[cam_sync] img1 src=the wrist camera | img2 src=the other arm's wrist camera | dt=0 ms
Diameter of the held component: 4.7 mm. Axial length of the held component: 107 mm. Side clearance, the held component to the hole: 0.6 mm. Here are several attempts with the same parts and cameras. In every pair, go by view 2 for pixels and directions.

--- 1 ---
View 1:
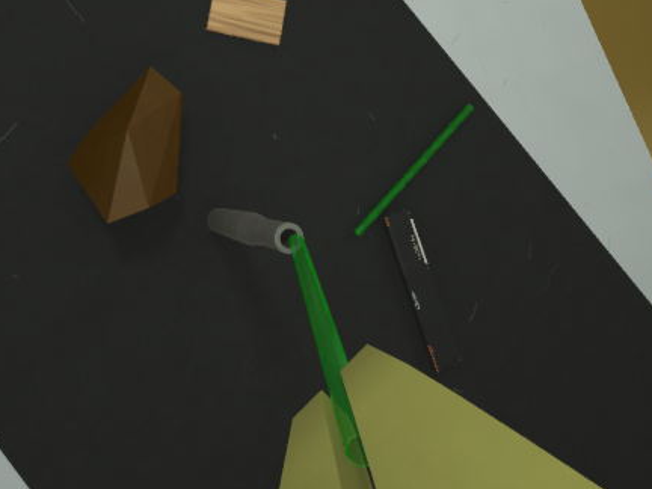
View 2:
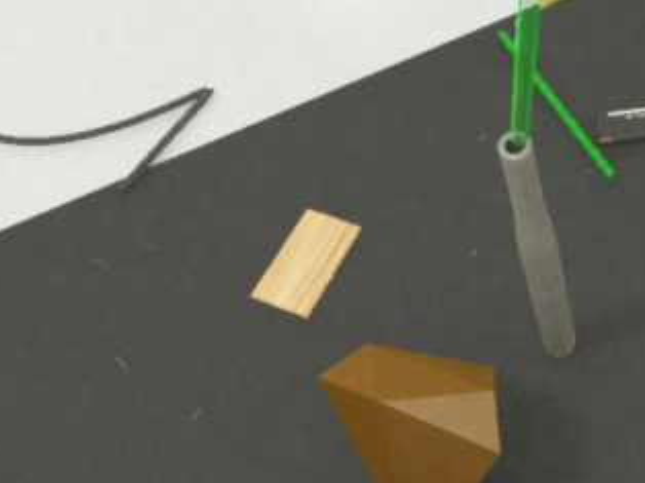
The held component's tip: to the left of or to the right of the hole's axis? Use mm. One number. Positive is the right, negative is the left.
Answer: 2

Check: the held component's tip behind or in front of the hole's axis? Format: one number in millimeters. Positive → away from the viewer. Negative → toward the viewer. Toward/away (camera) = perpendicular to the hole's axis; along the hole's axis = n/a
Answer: 2

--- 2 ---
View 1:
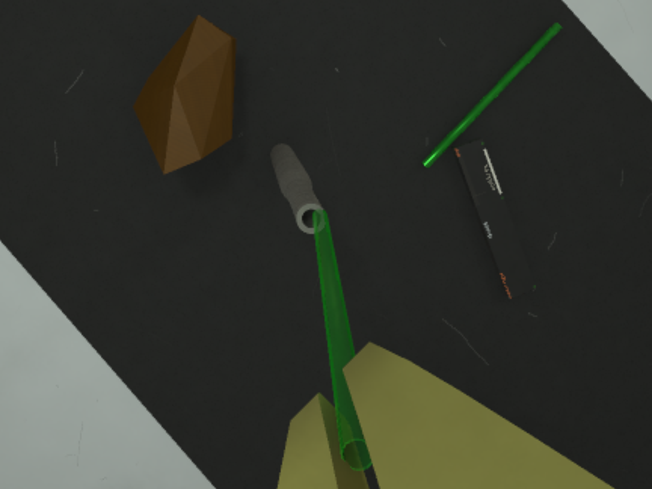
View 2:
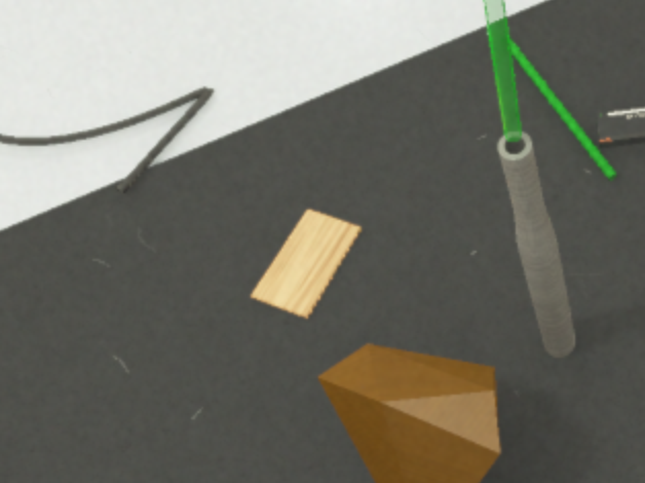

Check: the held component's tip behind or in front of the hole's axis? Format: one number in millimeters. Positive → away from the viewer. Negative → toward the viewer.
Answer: 3

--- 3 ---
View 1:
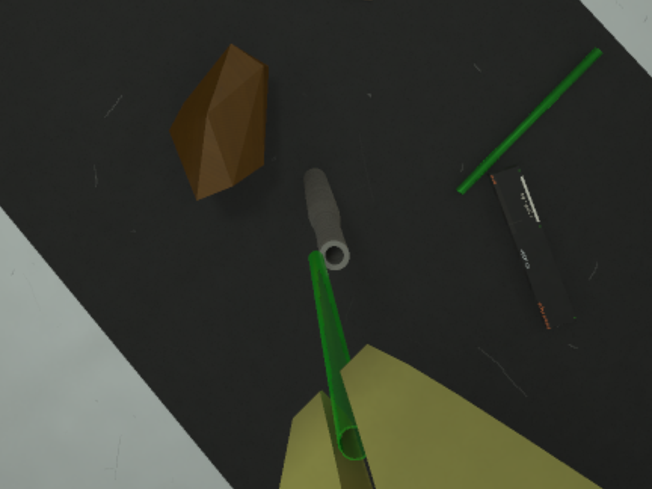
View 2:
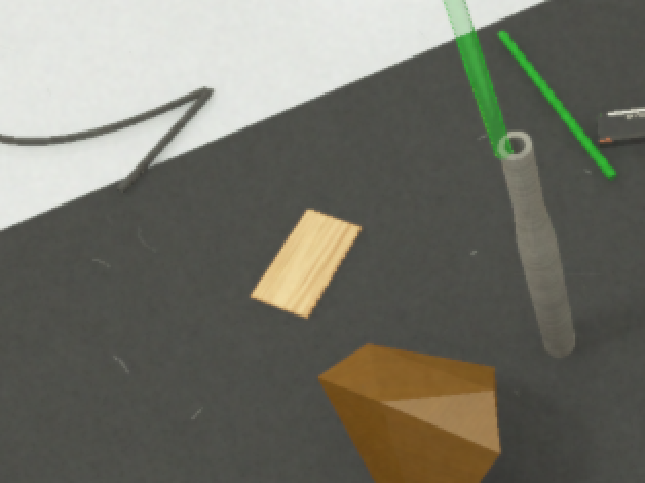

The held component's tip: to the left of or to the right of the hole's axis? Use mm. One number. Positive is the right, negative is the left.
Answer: -3

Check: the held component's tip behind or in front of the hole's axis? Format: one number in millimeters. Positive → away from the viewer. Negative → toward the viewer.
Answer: -5
